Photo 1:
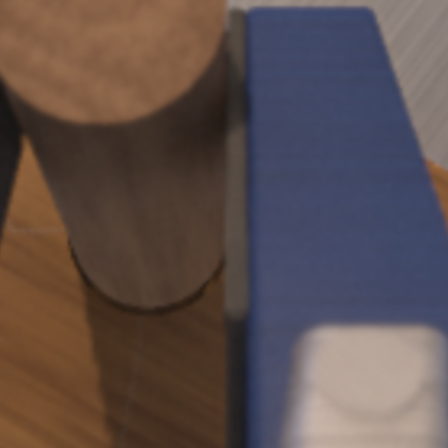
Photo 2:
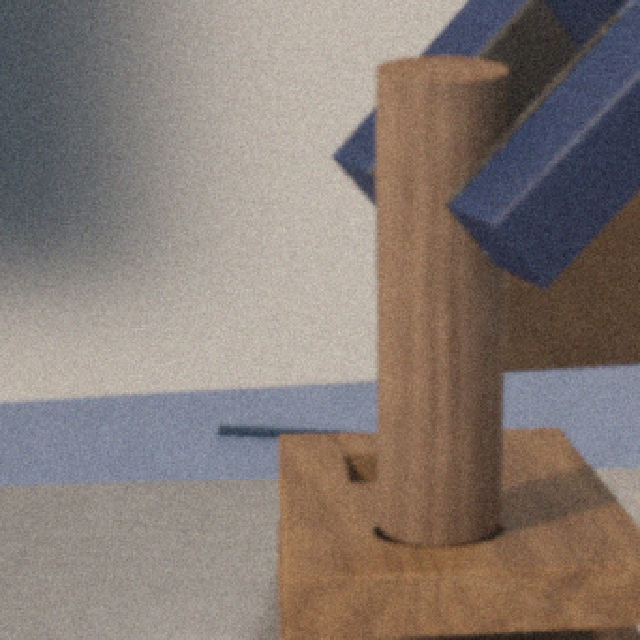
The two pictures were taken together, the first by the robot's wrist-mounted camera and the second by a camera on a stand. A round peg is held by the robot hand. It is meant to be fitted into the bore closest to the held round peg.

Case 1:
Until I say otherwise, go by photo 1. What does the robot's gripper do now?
Tilt the round peg's tail end 9° right and 6° down in the image, pivoting on its leading end. Then push it straight in.
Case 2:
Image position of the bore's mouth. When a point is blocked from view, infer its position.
(151, 223)
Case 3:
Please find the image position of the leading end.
(151, 221)
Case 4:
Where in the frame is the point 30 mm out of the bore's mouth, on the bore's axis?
(195, 174)
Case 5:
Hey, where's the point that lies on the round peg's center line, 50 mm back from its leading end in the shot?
(110, 23)
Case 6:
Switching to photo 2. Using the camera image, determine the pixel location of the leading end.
(439, 517)
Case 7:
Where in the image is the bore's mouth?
(439, 530)
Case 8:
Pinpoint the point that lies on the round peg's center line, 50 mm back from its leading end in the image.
(442, 102)
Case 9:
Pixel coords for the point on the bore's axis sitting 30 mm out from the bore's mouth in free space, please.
(442, 277)
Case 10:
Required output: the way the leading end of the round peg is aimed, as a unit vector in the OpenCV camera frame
[-0.04, 0.97, 0.26]
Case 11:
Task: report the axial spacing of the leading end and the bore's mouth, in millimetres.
1.5 mm
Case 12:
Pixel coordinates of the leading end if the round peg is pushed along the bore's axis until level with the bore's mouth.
(439, 530)
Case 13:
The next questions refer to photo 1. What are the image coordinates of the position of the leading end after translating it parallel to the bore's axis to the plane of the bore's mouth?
(149, 223)
